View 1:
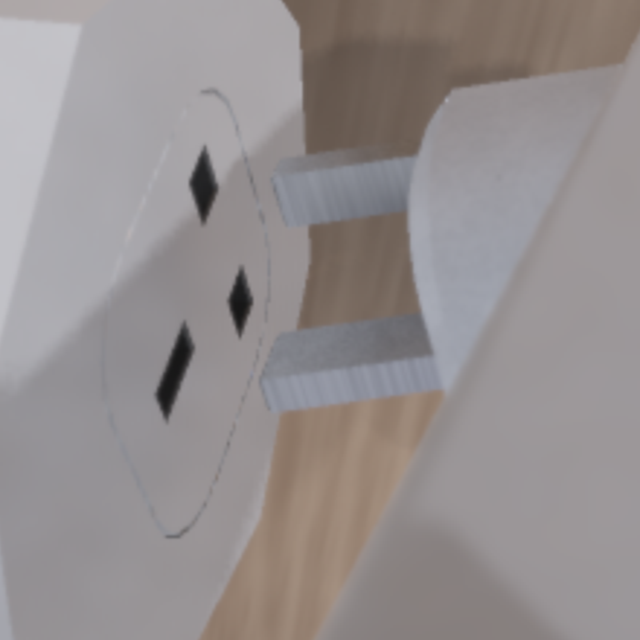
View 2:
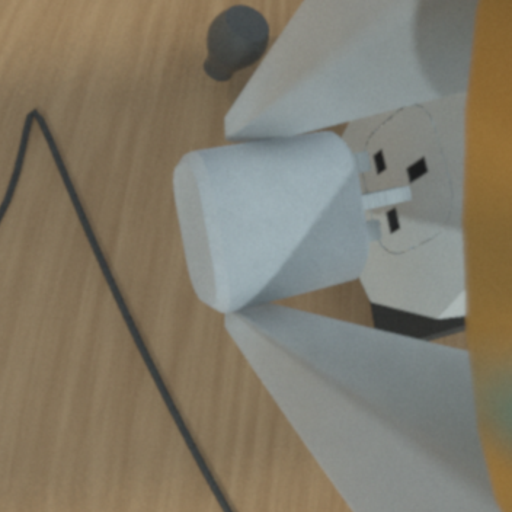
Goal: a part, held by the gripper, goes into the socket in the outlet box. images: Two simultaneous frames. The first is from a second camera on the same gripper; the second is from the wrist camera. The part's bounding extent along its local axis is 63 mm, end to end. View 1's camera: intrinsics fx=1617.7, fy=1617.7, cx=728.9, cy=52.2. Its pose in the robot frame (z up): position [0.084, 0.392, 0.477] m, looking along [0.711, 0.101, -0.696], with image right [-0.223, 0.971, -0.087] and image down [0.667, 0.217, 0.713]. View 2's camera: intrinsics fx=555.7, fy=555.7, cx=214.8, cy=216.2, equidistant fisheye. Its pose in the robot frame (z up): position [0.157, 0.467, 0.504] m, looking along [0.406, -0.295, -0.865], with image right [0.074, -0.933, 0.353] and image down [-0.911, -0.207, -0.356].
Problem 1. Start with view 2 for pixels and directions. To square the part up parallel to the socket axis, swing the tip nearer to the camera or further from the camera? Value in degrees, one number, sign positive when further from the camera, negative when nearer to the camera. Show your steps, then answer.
If it were straight, the part would be seen about 51° from end-on
It's seen about 56° from end-on
Its tail end leans 56 - 51 = 5° further from the camera, so its tip points nearer to the camera
Answer: 5
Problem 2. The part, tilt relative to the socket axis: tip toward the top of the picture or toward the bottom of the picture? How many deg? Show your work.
Tip at (389, 194)
50 mm back along its center line: (237, 225)
If it were straight, that would be at (240, 184)
The difference has a component of 41.3 px toward the bottom of the picture
At about 3.76 px/mm, that's 41.3 / 3.76 = 11.0 mm
Its tail end leans asin(11.0 / 50) = 13° that way, so its tip points toward the top of the picture
Answer: up, 13°
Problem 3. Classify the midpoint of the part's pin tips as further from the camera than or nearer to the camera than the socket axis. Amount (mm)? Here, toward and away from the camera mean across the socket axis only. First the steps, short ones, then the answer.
View 2: tip at (389, 194), socket at (403, 179)
View 1: tip at (287, 329), socket at (197, 313)
Let g be the gap along the axis, d the offset away from view 2's camera, and s the offset downward in view 2
s ≈ 4.9 mm
In view 2 it looks 3.8 mm out along the axis: 0.76 g + 0.65 d - 0.01 s = 3.8
In view 1 it looks 9.2 mm out along the axis: 0.94 g + 0.28 d - 0.17 s = 9.2
Solving: g = 13.7 mm, d = -10.1 mm
Answer: nearer, 10.1 mm
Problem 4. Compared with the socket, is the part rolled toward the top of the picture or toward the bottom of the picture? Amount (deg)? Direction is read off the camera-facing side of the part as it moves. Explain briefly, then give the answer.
Across its tip, its midline runs from (381, 148) to (396, 239)
Matched to the socket, that would run from (373, 152) to (405, 237)
So it's rolled about 20° toward the bottom of the picture
Answer: down, 20°
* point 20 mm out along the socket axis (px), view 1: (374, 330)
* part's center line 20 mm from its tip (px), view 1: (475, 302)
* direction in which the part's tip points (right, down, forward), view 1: [-0.99, 0.15, 0.05]
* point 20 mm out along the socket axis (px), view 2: (355, 175)
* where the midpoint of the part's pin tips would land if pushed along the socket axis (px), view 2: (421, 196)
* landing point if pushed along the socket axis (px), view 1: (159, 317)
